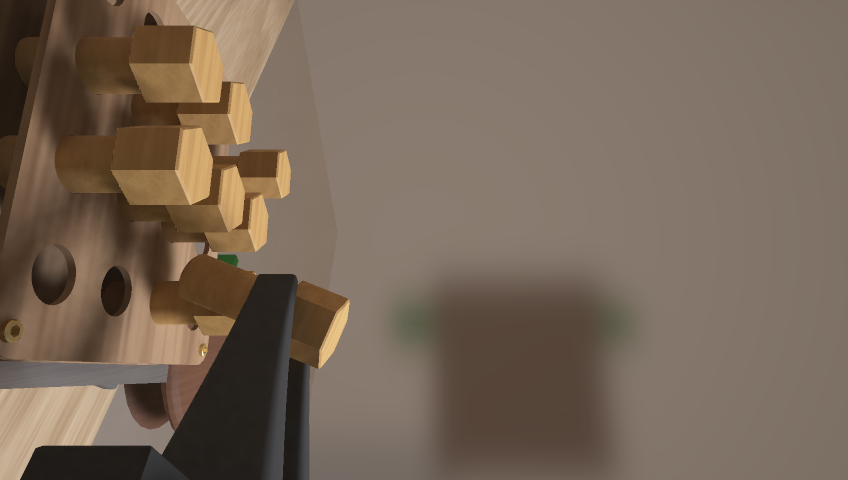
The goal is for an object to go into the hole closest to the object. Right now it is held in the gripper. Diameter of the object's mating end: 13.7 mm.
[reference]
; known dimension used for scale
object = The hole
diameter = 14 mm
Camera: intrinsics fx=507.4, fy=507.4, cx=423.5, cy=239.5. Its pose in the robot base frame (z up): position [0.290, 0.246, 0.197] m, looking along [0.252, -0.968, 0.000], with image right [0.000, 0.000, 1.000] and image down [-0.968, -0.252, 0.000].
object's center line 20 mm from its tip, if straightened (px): [262, 275]
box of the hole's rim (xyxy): [101, 265, 131, 316]
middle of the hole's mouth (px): [117, 290]
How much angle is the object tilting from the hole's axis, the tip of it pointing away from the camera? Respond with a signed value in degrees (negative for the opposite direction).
4.0
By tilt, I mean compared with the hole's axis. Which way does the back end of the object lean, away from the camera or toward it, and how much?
Toward the camera, 4.0 degrees.
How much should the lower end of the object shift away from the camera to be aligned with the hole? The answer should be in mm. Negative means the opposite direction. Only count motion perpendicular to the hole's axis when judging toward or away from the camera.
-5.3
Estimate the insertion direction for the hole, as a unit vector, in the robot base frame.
[0.00, 0.00, -1.00]
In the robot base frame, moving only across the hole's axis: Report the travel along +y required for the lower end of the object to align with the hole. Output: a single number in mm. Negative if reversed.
4.5
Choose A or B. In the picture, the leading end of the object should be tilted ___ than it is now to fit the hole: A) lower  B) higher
A
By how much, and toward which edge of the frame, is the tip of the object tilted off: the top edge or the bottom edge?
21.3° toward the top edge
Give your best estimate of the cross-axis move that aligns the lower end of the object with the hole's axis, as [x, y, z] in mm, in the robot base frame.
[-5.2, 4.5, 0.0]
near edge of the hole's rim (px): [101, 291]
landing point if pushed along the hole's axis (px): [129, 275]
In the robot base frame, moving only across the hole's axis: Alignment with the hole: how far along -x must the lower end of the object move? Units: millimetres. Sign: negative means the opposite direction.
5.2
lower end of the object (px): [192, 275]
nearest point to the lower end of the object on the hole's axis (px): [182, 290]
